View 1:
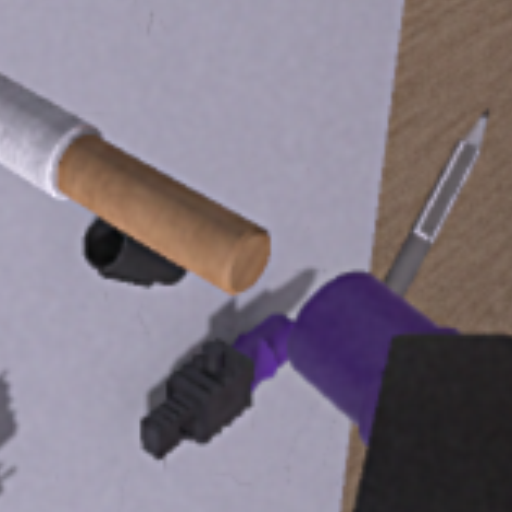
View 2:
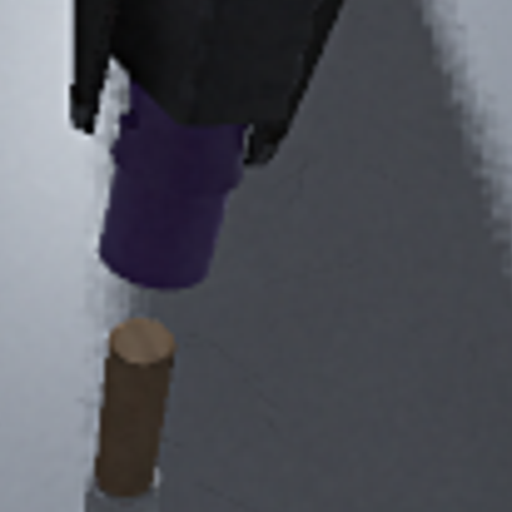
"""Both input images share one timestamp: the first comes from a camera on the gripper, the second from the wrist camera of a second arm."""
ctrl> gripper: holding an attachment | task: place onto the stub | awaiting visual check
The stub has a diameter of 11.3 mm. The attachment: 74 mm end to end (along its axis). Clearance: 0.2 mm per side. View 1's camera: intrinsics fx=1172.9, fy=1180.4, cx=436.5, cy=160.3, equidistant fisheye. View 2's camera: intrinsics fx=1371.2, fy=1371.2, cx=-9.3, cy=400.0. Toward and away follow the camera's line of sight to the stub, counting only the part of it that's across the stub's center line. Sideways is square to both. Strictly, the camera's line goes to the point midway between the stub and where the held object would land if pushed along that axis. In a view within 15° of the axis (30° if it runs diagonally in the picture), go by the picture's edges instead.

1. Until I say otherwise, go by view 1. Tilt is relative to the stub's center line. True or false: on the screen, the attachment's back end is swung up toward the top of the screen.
False
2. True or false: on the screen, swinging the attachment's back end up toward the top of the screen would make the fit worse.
False
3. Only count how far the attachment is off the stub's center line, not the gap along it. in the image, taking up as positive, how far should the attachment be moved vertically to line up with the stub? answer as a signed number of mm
+2 mm
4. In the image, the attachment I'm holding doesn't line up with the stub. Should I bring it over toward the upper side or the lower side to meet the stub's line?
upper
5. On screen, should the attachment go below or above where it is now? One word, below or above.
above
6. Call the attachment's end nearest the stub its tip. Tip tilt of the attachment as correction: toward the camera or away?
As correction, the tip should be tilted 12° toward the camera.
